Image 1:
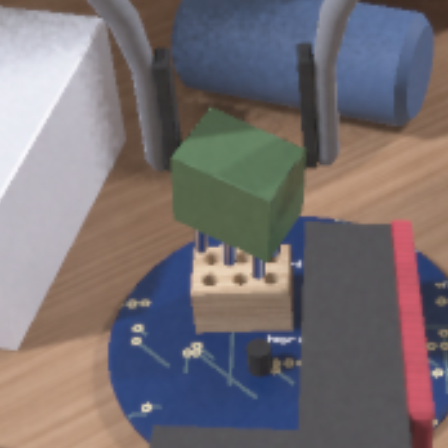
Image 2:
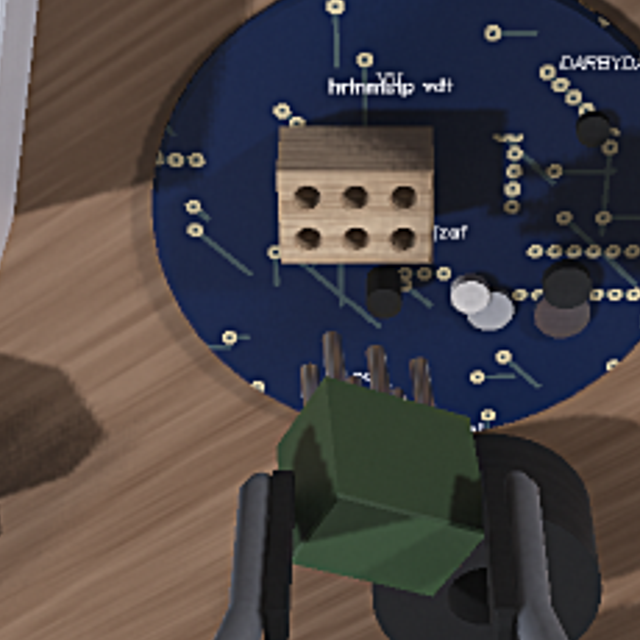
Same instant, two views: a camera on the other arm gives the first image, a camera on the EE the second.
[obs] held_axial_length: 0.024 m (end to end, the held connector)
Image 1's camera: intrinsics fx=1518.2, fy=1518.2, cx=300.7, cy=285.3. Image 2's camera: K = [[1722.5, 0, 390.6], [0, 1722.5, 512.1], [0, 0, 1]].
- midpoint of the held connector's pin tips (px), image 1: (237, 250)
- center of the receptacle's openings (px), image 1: (241, 267)
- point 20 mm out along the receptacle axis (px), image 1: (231, 176)
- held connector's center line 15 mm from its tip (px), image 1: (238, 190)
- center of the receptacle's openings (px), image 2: (356, 220)
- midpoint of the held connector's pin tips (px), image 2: (364, 367)
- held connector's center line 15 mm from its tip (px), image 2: (378, 478)
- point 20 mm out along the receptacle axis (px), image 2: (354, 329)
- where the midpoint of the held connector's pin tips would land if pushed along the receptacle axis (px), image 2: (364, 295)
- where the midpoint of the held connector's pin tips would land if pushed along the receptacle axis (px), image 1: (244, 308)
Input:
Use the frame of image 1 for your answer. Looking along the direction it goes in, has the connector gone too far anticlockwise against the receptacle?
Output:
No
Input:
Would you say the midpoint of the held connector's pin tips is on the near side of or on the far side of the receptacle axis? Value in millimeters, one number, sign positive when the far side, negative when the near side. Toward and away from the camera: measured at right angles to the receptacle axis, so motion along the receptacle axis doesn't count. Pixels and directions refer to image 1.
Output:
-10
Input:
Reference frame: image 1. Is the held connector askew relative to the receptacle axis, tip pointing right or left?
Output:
left
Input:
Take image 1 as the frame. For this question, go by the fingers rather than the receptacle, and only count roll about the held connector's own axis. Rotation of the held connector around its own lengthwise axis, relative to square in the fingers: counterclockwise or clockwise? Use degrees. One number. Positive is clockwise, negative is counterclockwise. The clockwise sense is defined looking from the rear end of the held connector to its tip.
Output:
28.0
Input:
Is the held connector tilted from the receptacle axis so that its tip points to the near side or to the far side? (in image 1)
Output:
far side
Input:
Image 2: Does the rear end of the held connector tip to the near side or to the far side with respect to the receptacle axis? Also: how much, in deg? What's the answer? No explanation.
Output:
far side, 10.2°
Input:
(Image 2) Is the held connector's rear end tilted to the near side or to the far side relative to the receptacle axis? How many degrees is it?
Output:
far side, 10.2°
